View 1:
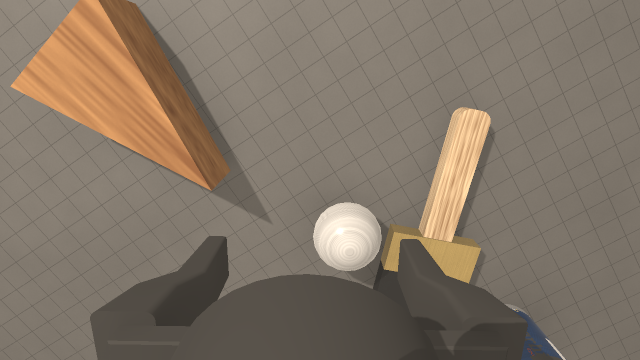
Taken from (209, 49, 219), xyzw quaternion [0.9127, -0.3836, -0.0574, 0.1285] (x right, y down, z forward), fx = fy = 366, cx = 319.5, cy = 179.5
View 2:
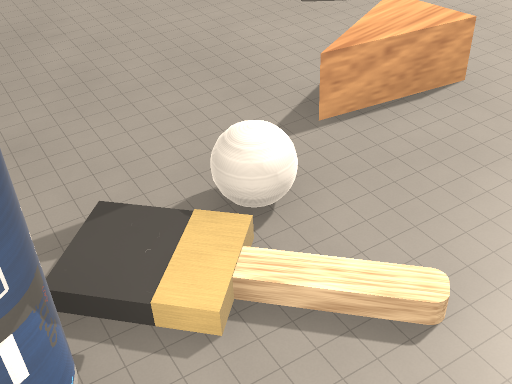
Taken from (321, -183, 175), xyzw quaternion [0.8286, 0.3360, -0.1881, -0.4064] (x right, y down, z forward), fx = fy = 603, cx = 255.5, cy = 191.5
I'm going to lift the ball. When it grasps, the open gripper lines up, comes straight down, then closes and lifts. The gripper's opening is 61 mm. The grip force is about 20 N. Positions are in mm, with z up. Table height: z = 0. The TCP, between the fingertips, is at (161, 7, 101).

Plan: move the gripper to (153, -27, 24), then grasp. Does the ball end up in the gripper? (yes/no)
yes

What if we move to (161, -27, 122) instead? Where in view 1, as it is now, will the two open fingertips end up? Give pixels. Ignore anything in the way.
(292, 356) and (483, 359)

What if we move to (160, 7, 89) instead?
(233, 243) and (389, 246)

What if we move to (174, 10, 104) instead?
(243, 230) and (422, 233)

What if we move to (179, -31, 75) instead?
(335, 256) and (475, 258)
